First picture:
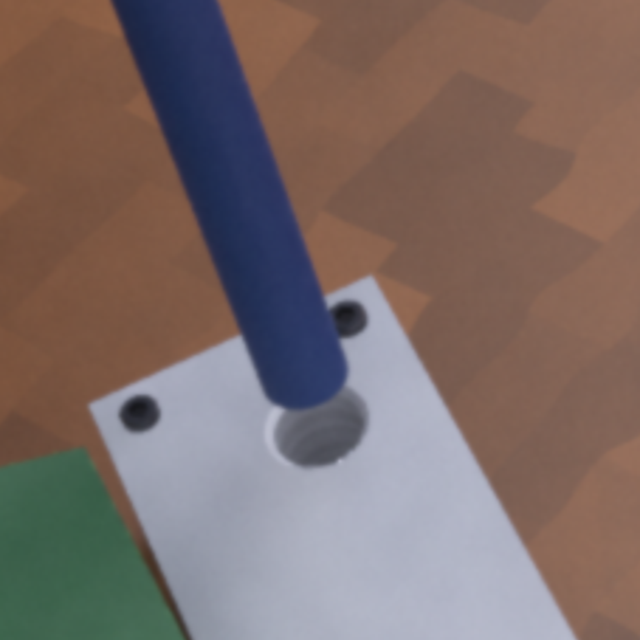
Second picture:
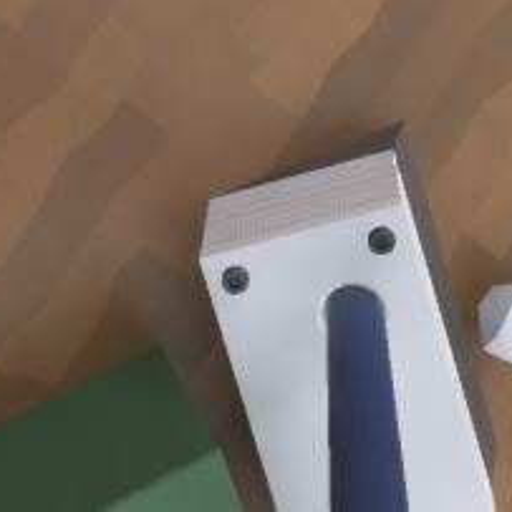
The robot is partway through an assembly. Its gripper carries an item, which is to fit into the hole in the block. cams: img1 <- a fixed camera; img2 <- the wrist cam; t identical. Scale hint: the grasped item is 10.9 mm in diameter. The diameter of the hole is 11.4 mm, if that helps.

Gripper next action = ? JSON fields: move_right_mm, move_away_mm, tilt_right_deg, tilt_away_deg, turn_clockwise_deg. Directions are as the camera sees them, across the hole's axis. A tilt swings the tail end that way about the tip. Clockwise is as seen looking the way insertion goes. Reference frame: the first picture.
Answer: {"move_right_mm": -0.9, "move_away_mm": -2.2, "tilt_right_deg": -1, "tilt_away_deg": -4, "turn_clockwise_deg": 0}
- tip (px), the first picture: x=305, y=376
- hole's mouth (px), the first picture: x=316, y=425
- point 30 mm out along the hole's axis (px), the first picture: x=256, y=273
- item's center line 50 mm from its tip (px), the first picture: x=195, y=83
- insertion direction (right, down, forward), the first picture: [0.33, 0.61, 0.72]
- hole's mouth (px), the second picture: x=352, y=315
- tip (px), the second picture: x=355, y=321
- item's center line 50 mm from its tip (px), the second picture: x=365, y=460
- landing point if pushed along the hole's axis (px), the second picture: x=354, y=304
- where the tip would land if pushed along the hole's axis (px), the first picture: x=318, y=409
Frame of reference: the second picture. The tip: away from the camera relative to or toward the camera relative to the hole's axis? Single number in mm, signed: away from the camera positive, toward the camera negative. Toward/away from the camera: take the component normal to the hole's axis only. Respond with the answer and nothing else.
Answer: -2
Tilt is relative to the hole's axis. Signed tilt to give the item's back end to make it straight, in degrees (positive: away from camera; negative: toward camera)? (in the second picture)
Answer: +4°
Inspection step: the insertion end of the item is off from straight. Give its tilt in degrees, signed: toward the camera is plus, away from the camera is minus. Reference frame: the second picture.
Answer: -4°
